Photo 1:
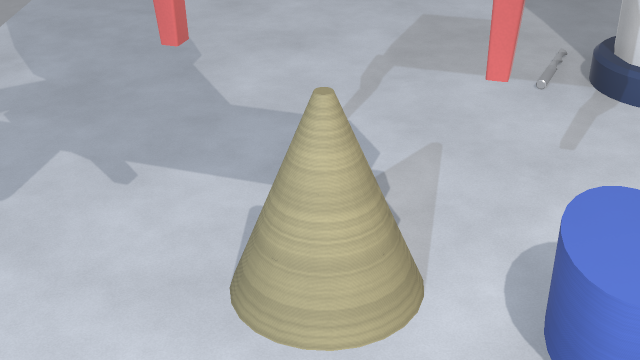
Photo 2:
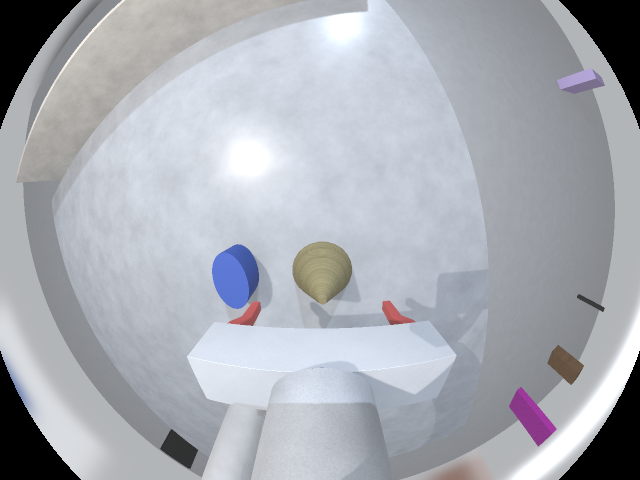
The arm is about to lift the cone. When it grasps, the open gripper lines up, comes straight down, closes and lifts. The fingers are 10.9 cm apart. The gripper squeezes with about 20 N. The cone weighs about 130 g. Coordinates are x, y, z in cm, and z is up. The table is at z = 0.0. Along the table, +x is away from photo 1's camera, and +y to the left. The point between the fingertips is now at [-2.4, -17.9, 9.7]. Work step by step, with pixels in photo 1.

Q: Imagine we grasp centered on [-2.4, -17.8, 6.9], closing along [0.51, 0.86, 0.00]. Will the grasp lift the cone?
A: Open fingertips: [204, 102] and [468, 165]
Their height above the table: 6.9 cm
Way in: clear.
The fingers overlap it by 1.6 cm from their tips.
Width at the pads: 1.9 cm
Once gripped, the pads press on it about 25° from head-on.
Weight: about 130 g
Center of mass: [326, 236], 0.0 cm horizontally from the middle of where it's gripped
The pads can hold that.
Answer: Yes.
